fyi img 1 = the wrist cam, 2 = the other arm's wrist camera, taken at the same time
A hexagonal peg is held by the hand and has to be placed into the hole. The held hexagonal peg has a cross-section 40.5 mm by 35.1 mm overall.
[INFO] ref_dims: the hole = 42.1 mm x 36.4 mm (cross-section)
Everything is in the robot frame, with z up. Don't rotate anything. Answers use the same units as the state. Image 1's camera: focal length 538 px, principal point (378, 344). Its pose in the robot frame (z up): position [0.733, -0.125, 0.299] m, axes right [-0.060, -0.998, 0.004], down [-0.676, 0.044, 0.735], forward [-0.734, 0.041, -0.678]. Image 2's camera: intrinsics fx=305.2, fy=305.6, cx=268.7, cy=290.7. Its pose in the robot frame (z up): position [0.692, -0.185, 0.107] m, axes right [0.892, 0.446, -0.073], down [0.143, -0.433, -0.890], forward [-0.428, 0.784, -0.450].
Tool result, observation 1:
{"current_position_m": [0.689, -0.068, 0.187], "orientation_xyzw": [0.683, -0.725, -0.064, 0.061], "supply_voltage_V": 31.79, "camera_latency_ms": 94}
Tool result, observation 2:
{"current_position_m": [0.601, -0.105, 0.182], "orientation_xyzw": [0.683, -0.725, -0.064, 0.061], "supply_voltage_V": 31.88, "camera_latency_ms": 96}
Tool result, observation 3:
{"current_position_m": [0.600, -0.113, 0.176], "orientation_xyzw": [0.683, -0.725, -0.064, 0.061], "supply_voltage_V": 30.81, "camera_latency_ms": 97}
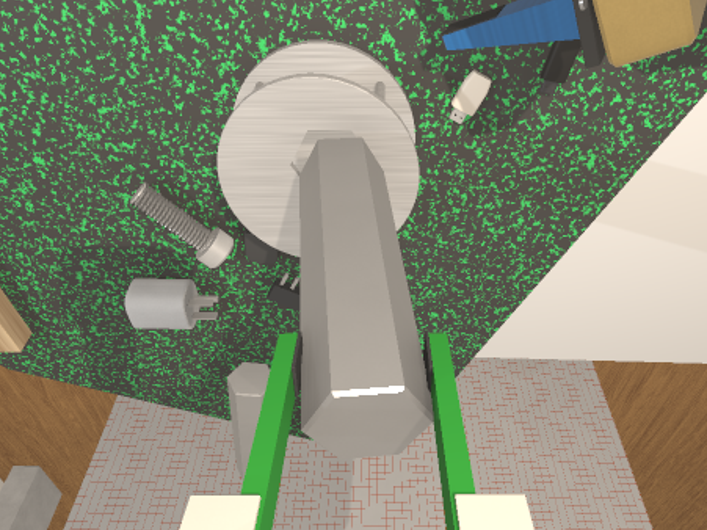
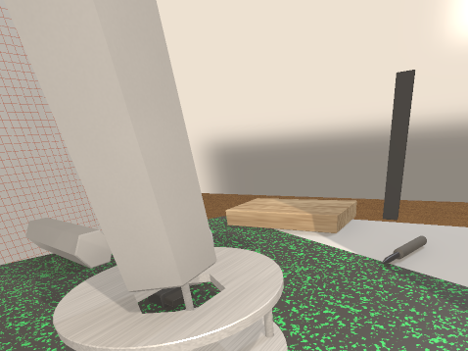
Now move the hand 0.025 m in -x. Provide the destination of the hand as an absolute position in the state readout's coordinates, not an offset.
[0.575, -0.113, 0.176]
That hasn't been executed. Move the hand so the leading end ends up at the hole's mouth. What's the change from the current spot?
[-0.004, 0.006, -0.014]
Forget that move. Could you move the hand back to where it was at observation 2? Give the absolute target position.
[0.601, -0.105, 0.182]
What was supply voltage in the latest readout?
30.81 V
